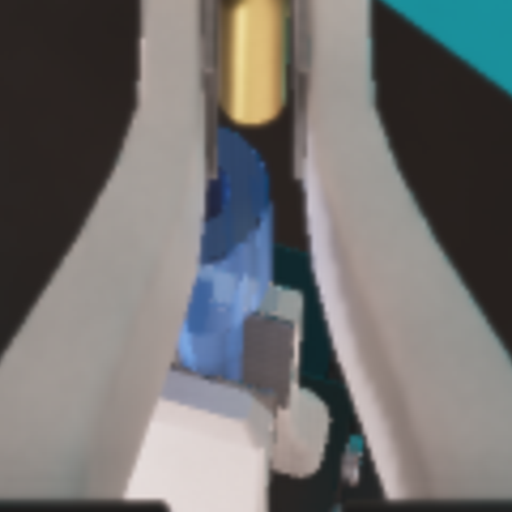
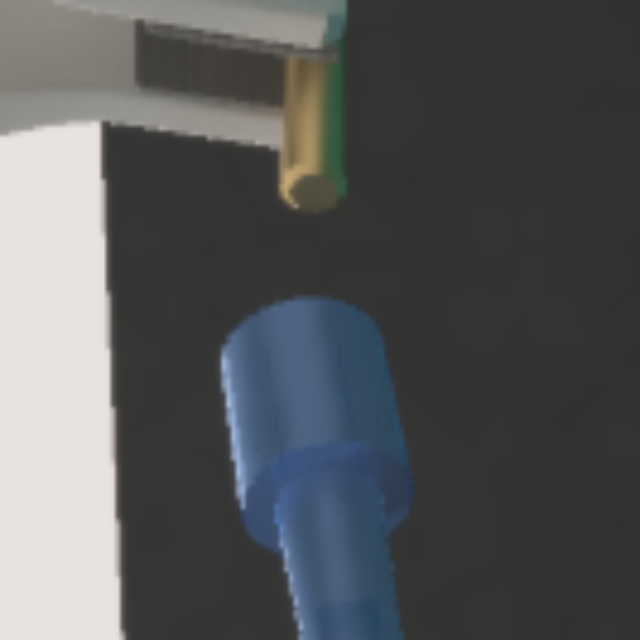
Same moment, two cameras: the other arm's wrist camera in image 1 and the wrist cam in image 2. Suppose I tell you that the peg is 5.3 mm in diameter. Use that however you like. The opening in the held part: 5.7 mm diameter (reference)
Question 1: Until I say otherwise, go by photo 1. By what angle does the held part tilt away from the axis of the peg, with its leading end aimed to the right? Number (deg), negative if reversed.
-2
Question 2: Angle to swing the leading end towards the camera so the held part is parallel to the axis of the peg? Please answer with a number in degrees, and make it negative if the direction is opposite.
-8
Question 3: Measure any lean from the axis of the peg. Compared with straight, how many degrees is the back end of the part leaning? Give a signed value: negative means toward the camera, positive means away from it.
+8°
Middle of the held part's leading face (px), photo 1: (195, 190)
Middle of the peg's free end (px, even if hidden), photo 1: (251, 99)
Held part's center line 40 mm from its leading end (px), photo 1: (212, 368)
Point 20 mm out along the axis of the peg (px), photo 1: (247, 238)
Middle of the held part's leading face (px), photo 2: (302, 354)
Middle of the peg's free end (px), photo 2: (313, 193)
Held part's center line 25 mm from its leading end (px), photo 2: (347, 614)
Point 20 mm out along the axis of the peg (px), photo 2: (309, 374)
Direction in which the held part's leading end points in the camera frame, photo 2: [-0.16, -0.64, 0.75]
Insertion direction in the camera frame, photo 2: [-0.02, -0.65, 0.76]
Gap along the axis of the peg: 14 mm
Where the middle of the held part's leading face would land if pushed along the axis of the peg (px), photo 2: (305, 234)
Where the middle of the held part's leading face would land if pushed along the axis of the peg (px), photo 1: (195, 94)
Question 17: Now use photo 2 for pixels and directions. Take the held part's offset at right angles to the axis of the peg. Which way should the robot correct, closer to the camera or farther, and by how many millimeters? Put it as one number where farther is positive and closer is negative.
-4 mm
